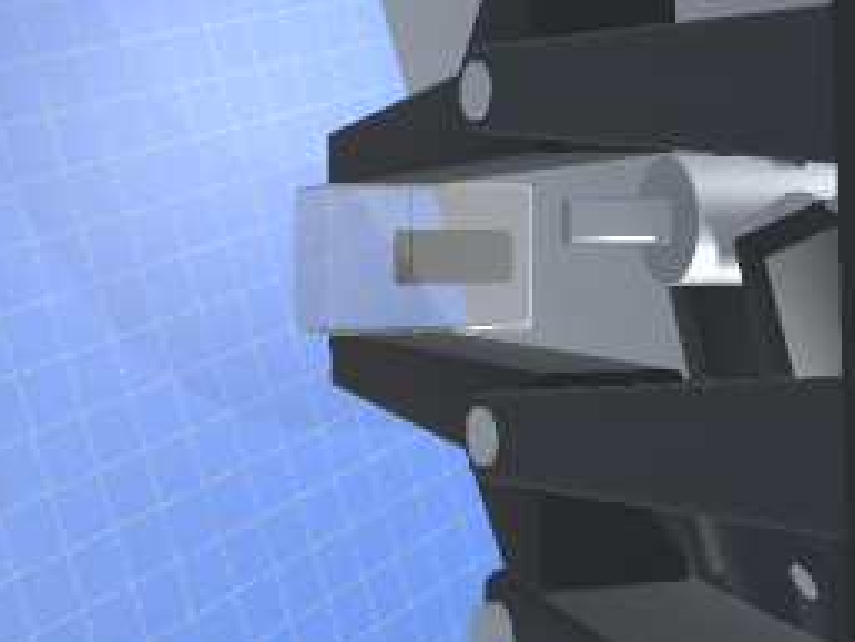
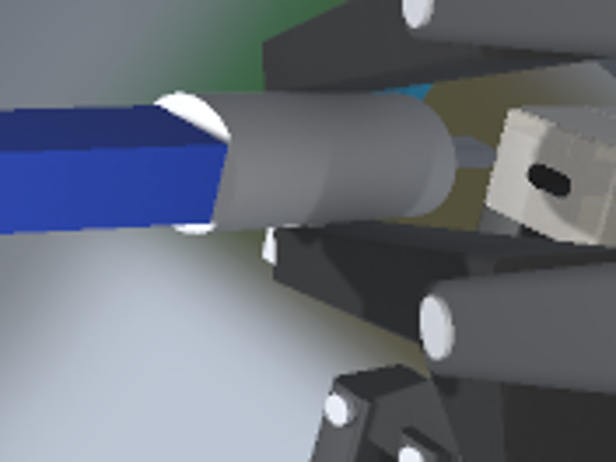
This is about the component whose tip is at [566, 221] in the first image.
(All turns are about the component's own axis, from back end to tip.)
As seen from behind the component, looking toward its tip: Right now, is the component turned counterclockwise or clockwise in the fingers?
clockwise

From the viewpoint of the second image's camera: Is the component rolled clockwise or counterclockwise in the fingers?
clockwise

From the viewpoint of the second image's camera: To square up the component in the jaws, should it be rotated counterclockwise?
yes

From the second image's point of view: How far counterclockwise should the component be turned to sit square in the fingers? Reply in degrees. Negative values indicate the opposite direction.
23
